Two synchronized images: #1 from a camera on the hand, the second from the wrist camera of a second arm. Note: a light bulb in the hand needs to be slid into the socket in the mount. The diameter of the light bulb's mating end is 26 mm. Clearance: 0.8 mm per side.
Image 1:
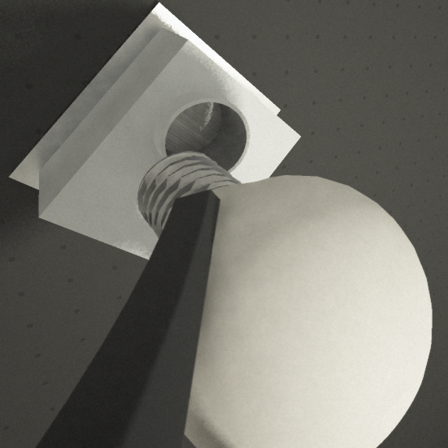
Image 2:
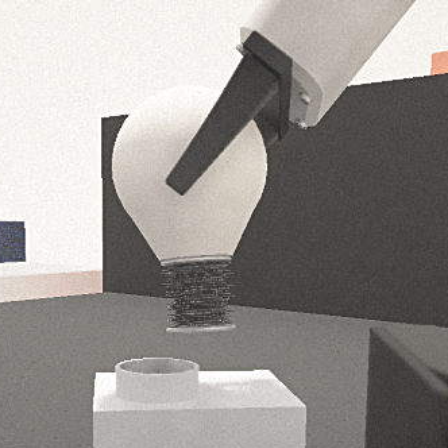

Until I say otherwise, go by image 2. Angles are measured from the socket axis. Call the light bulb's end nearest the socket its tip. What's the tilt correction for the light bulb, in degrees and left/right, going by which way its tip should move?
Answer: 4° left
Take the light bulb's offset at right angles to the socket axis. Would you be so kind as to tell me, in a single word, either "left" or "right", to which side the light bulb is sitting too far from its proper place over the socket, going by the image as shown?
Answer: right
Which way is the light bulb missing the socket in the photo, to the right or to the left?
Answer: It's missing it to the right.
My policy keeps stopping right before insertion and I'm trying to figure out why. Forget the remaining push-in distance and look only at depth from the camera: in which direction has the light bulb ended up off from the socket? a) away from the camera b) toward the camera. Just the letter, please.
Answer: b
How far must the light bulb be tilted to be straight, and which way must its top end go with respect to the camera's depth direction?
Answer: 7 degrees, top end toward the camera
